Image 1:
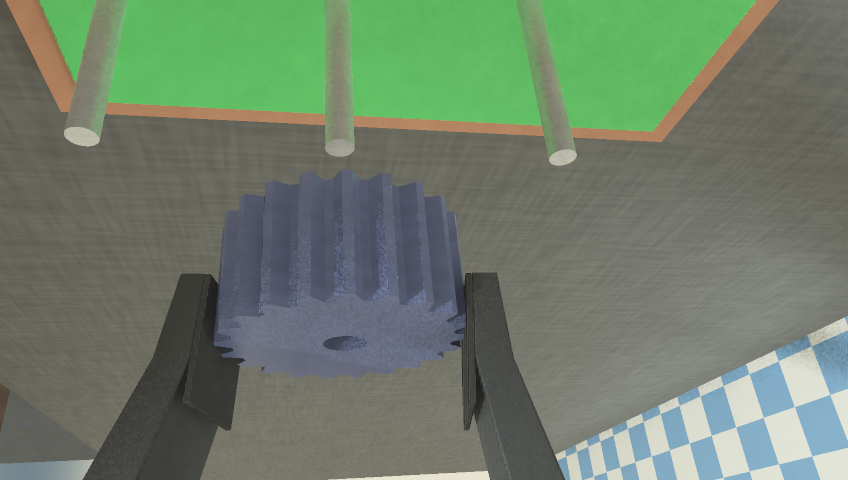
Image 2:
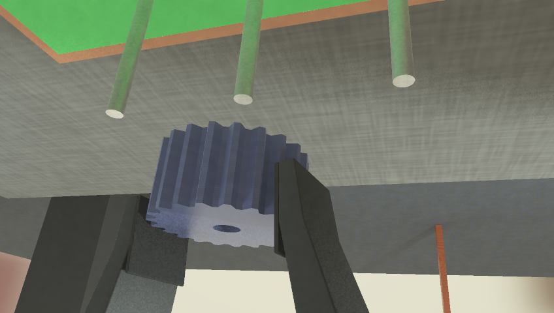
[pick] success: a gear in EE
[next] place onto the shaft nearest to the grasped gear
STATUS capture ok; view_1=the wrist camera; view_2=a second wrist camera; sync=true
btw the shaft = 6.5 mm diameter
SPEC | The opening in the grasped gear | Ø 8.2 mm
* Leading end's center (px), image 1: [342, 234]
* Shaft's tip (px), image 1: [339, 147]
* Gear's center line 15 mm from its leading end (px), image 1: [344, 303]
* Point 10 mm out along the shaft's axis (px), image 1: [340, 186]
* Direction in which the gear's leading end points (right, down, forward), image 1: [-0.08, -0.88, 0.47]
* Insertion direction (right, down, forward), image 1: [-0.08, -0.88, 0.47]
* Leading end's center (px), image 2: [235, 158]
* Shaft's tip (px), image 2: [243, 99]
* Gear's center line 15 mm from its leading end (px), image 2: [229, 203]
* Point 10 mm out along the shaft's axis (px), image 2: [239, 125]
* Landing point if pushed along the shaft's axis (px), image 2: [242, 100]
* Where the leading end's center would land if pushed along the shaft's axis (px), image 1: [341, 146]
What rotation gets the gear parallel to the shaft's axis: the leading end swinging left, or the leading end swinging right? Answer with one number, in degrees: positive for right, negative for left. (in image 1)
0.1
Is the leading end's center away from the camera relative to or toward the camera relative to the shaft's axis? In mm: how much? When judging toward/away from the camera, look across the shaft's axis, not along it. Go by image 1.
0.4 mm toward
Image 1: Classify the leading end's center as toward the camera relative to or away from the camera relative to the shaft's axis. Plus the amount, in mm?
0.4 mm toward
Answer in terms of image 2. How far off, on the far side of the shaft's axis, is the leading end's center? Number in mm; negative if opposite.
0.5
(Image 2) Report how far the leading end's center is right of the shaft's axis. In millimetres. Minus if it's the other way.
-0.1
